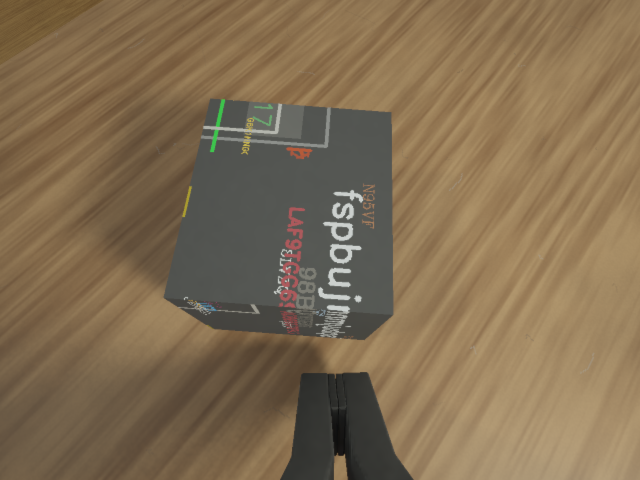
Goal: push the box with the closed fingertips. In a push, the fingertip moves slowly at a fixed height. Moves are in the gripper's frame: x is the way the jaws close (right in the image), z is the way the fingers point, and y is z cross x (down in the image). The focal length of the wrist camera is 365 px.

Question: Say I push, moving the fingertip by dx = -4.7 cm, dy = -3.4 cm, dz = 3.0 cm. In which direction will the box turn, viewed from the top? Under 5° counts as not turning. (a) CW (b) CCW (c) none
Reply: a

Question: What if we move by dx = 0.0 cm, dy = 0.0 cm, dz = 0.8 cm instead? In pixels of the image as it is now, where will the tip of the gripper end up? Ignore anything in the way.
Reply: (332, 378)
